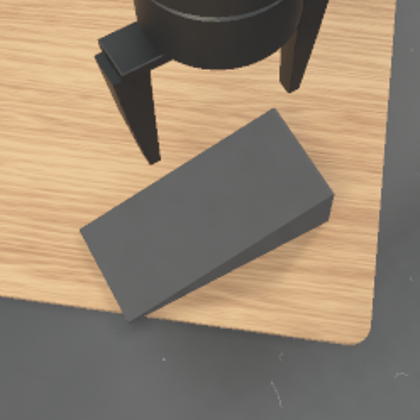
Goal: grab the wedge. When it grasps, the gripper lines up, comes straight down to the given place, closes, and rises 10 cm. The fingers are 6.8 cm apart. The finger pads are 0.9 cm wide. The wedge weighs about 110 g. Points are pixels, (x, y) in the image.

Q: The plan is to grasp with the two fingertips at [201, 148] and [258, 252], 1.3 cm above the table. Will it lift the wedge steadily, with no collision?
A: Yes
